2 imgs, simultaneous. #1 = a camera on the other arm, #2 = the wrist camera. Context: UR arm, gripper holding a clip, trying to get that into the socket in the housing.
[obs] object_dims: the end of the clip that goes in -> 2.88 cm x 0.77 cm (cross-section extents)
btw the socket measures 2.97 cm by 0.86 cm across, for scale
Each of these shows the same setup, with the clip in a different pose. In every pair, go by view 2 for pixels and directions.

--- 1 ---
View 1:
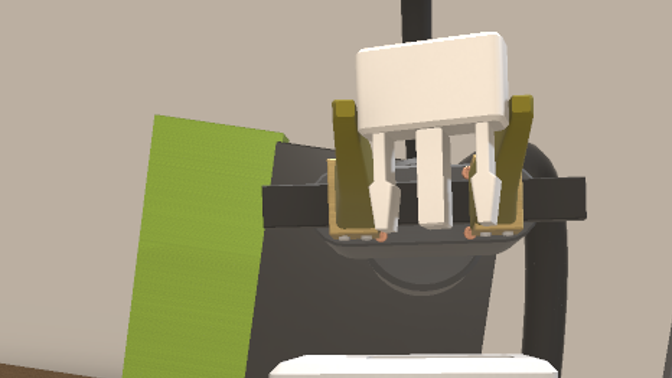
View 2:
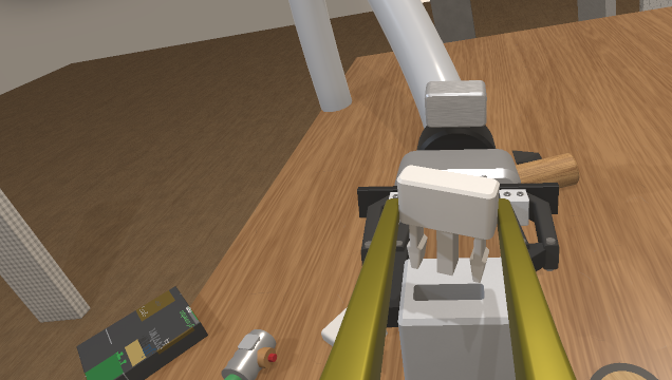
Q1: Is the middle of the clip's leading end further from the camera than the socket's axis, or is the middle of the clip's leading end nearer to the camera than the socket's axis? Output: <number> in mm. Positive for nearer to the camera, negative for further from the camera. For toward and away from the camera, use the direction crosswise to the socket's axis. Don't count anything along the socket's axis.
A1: 13.7
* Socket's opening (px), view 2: (448, 291)

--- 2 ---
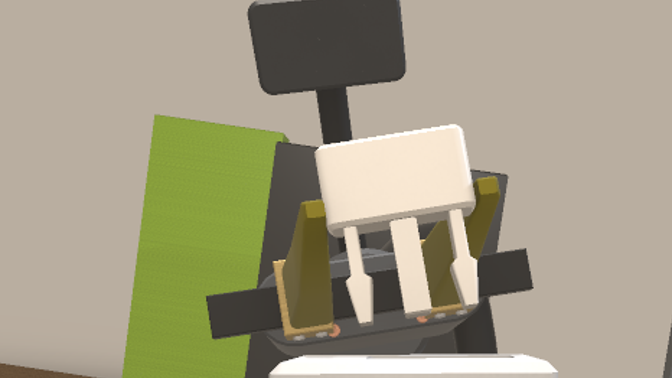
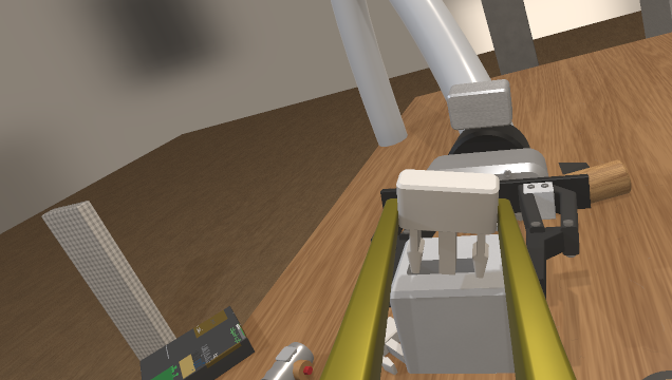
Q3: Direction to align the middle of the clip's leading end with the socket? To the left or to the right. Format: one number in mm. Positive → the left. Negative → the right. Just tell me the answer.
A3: 1.3
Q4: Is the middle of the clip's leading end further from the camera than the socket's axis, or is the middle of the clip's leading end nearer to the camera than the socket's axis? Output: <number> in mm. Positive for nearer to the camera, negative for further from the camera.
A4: 12.3
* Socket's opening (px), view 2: (444, 266)

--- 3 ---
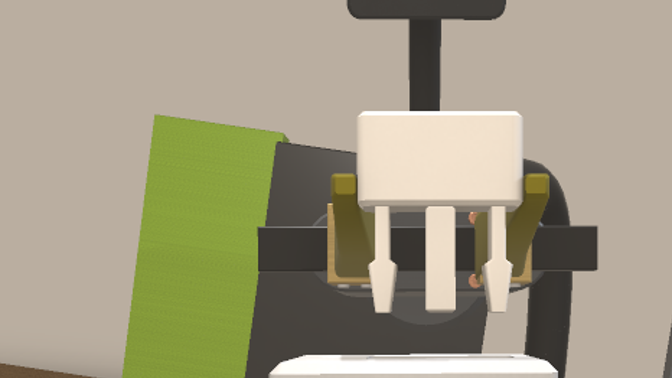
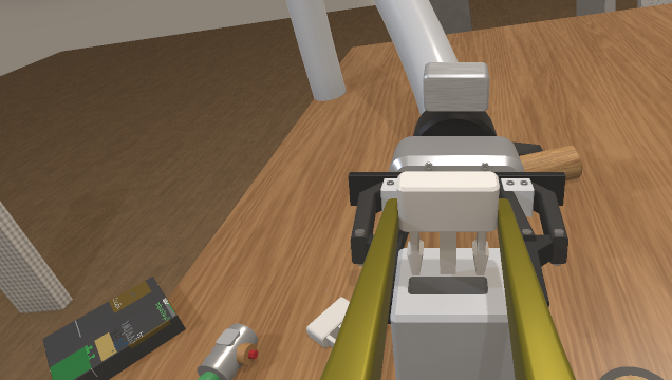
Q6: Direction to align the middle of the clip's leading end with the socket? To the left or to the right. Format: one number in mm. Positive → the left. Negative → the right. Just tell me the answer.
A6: 0.0
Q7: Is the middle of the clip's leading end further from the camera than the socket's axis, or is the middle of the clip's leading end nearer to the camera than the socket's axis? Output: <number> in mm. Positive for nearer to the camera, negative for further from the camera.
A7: 0.0
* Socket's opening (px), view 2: (447, 285)

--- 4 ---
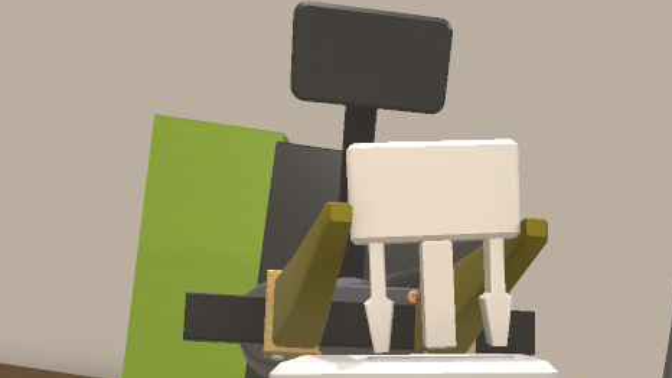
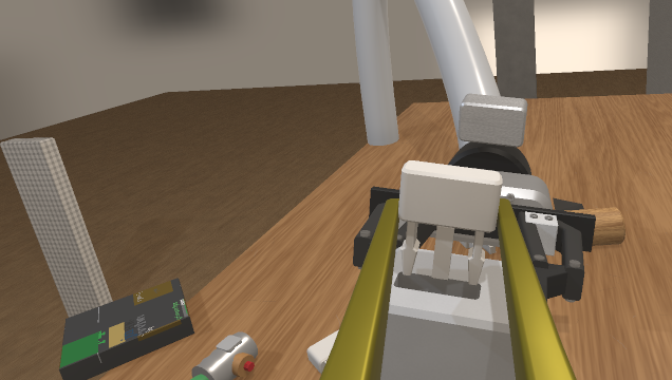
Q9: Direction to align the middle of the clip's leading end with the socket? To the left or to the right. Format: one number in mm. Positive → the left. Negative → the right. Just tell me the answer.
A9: 0.9
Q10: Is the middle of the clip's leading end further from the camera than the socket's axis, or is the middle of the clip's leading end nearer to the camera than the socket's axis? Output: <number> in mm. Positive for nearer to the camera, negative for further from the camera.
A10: -3.6
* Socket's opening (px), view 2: (437, 285)
